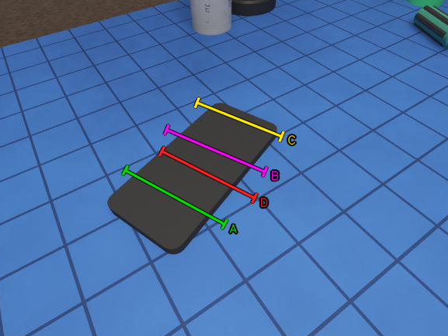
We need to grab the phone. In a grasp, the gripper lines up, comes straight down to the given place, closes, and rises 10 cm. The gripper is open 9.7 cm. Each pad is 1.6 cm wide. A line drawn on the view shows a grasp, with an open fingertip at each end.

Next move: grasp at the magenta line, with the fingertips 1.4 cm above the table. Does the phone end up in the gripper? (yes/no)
no
